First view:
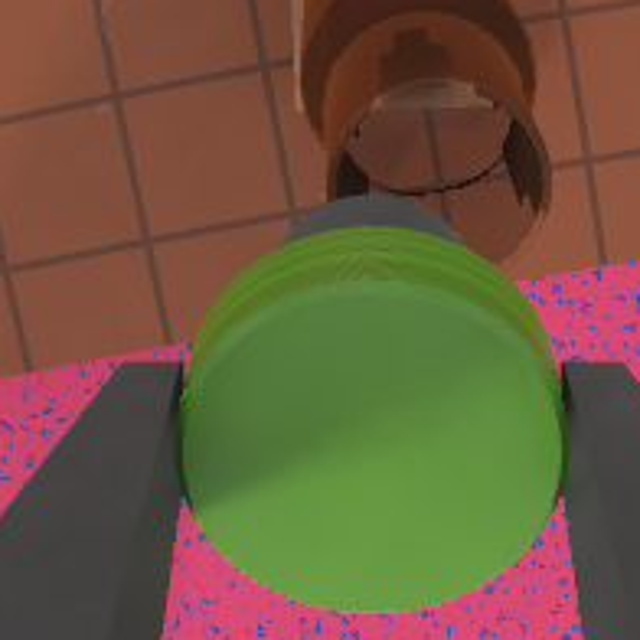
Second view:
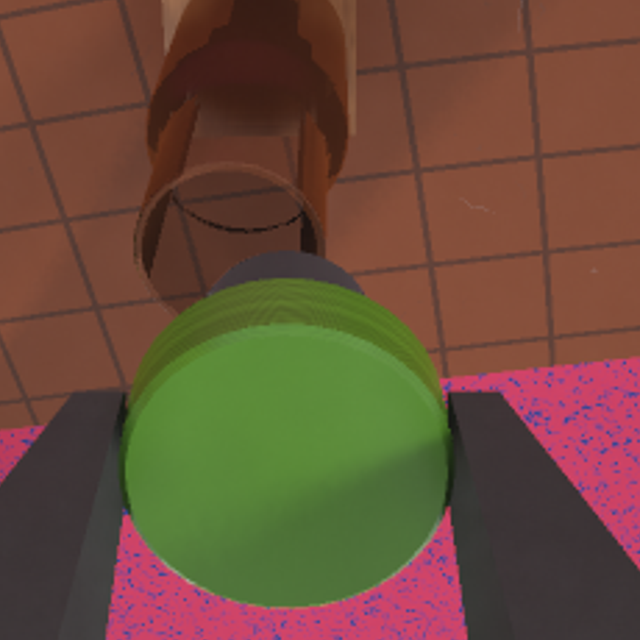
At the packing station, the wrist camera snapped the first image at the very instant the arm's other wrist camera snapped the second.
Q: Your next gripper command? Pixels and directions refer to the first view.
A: Swing the gripped stopper's tail end 3° nearer to the camera, pivoting on its leading end. Move the gripped stopper 11 mm to the right and 1 mm nearer to the camera. Then guide it straight in.
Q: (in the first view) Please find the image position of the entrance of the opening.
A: (439, 188)
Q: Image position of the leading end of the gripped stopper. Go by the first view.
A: (372, 289)
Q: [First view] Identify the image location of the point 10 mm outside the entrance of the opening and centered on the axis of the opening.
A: (444, 213)
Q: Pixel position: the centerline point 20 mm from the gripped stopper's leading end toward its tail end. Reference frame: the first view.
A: (372, 367)
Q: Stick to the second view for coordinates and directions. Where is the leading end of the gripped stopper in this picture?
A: (286, 331)
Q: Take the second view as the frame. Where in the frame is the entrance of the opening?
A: (229, 251)
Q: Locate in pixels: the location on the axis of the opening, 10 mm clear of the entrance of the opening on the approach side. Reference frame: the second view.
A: (225, 279)
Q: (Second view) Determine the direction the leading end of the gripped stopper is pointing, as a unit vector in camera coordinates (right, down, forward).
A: [0.00, -0.53, 0.85]
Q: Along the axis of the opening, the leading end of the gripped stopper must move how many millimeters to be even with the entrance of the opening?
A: 31 mm
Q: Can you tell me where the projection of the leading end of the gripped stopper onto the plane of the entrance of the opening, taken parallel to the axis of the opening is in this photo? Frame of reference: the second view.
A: (291, 241)
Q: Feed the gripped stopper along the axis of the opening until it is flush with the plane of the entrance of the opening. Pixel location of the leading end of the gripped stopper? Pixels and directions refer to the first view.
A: (366, 202)
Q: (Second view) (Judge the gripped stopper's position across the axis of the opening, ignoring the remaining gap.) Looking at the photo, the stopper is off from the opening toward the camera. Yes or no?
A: Yes
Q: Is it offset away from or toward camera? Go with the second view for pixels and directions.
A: Toward
